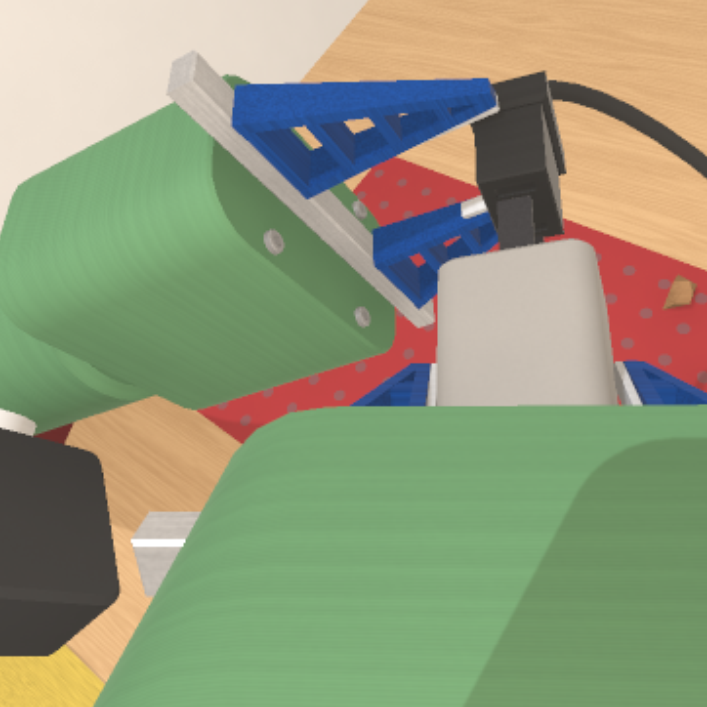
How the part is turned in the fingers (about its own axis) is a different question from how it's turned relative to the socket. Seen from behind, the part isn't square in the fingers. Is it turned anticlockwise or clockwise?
anticlockwise
